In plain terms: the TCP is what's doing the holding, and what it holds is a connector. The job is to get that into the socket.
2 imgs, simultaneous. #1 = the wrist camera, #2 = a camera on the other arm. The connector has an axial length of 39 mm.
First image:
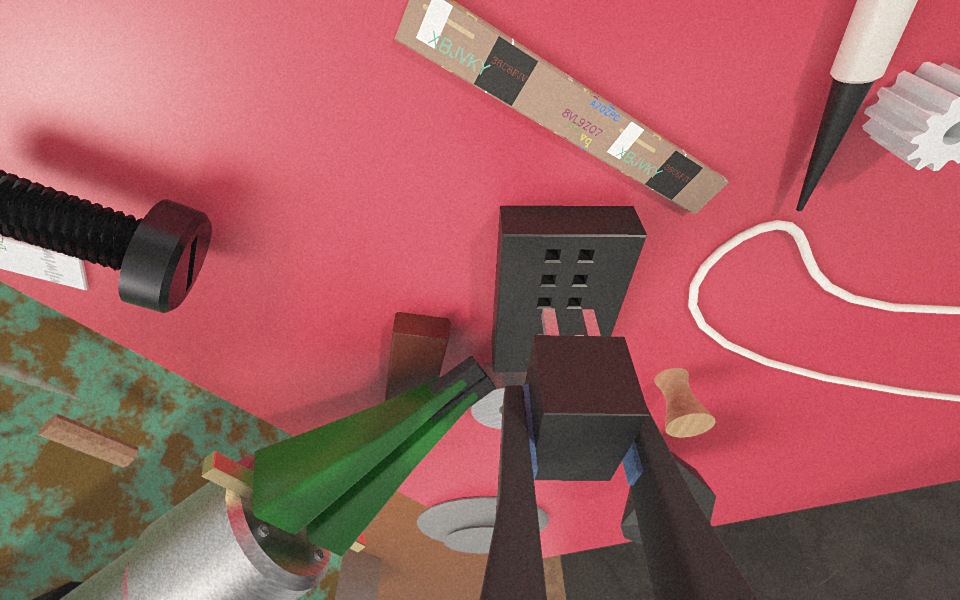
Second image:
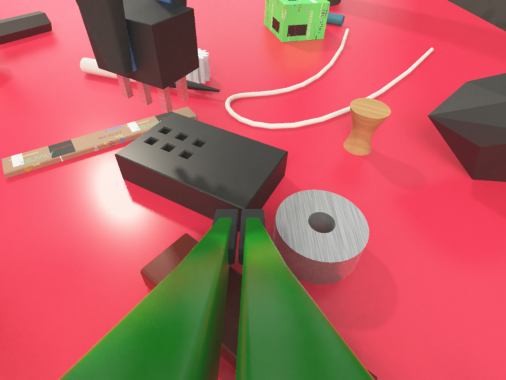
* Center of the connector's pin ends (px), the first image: (560, 338)
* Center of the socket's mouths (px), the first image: (565, 280)
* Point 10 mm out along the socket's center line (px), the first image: (569, 299)
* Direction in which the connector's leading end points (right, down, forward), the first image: [-0.01, -0.71, 0.71]
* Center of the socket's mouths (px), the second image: (175, 141)
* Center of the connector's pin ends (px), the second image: (155, 97)
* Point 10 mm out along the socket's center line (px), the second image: (172, 126)
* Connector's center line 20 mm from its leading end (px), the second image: (147, 56)
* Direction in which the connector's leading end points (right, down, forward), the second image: [-0.03, 0.71, 0.71]
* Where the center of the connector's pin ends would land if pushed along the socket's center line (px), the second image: (165, 146)
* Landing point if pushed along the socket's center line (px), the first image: (548, 277)
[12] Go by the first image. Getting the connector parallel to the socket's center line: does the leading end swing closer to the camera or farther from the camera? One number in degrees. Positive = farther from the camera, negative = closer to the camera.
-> 0
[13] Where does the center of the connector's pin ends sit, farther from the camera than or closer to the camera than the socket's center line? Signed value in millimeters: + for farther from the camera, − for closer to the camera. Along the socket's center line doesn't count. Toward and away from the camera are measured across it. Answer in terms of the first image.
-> -3
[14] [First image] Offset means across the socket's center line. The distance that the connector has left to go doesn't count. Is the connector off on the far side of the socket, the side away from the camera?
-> No
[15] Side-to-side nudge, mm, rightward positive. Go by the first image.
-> 6 mm
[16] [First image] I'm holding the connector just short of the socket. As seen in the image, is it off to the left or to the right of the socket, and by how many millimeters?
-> To the left, 6 mm
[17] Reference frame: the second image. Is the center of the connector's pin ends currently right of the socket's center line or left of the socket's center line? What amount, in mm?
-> 6 mm left
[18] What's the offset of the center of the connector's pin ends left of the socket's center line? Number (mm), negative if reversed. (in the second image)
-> +6
